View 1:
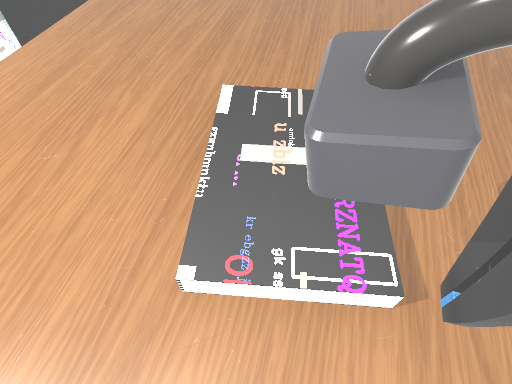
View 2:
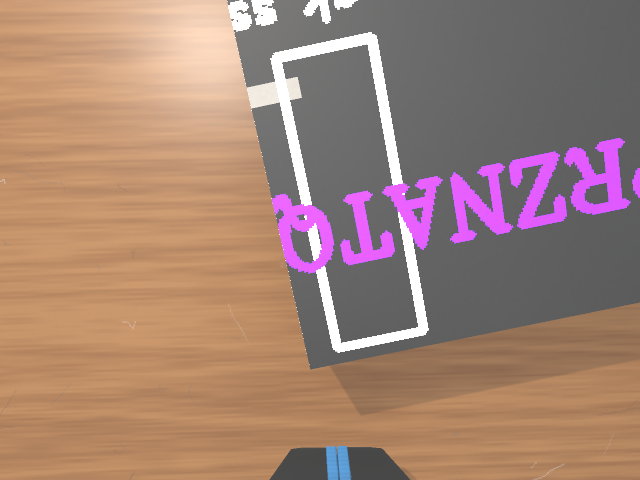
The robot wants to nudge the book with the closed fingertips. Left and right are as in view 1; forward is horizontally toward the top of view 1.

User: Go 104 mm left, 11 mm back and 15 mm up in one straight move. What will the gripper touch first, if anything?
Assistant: The book
